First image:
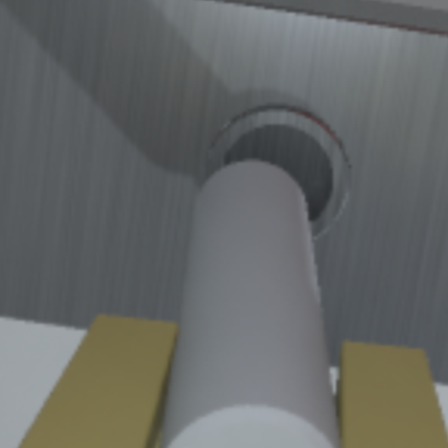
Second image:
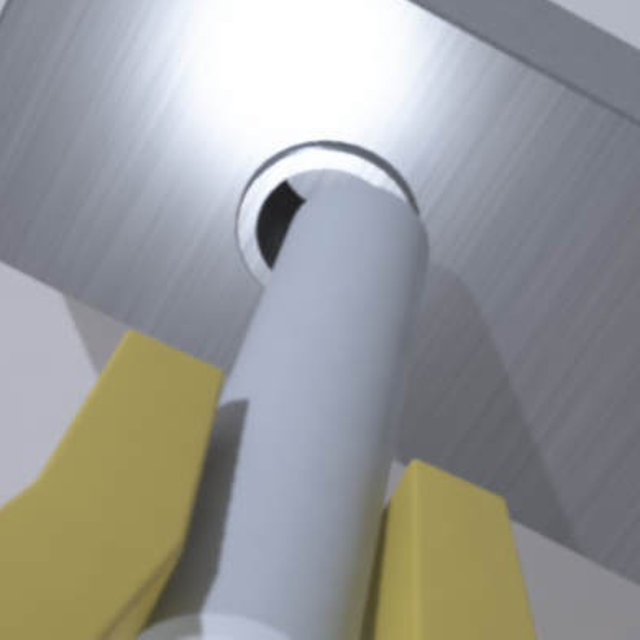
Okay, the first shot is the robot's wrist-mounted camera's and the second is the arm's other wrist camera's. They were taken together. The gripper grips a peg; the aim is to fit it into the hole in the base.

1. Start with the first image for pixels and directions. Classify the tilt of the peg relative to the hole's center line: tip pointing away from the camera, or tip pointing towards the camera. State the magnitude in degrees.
towards, 1 degree
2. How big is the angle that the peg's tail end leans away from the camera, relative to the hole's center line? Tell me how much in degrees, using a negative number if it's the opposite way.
1
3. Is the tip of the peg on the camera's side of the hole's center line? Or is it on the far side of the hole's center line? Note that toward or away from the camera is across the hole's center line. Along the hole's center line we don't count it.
far side
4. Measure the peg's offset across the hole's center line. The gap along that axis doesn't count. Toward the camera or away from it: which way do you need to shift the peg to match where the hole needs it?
Toward
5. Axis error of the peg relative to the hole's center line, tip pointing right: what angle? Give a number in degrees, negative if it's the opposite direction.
-4
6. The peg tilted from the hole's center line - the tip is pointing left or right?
left
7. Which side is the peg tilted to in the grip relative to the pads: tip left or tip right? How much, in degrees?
left, 4 degrees
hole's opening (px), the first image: [276, 179]
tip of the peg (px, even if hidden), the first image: [251, 212]
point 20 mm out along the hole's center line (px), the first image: [270, 216]
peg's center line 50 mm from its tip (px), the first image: [250, 349]
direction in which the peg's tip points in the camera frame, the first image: [-0.02, -0.23, 0.97]
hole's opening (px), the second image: [326, 233]
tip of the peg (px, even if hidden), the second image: [359, 246]
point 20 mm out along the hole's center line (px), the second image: [310, 313]
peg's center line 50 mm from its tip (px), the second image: [291, 477]
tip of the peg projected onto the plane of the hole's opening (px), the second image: [363, 220]
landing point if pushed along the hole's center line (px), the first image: [253, 200]
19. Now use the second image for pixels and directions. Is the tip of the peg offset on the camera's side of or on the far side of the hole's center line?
camera's side
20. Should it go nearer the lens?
No
